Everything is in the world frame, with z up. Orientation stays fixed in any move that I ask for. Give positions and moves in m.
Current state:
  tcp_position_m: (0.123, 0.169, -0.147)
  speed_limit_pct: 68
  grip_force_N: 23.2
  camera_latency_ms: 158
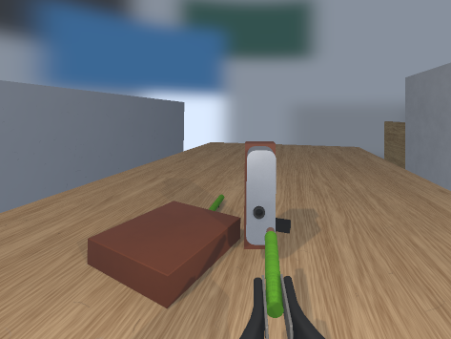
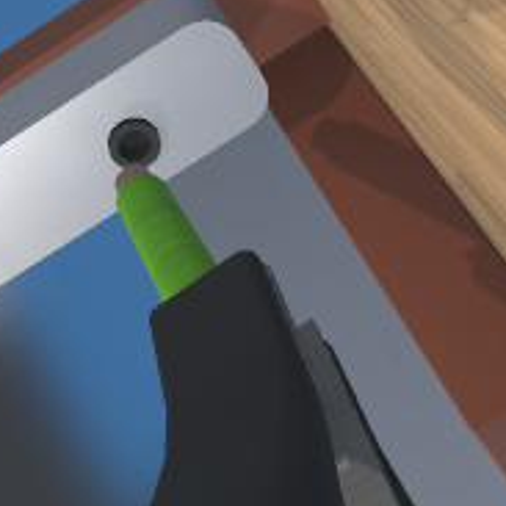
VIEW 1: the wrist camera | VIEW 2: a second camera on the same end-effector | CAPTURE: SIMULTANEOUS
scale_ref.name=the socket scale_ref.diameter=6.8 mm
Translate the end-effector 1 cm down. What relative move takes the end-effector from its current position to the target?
(0.000, 0.000, -0.010)
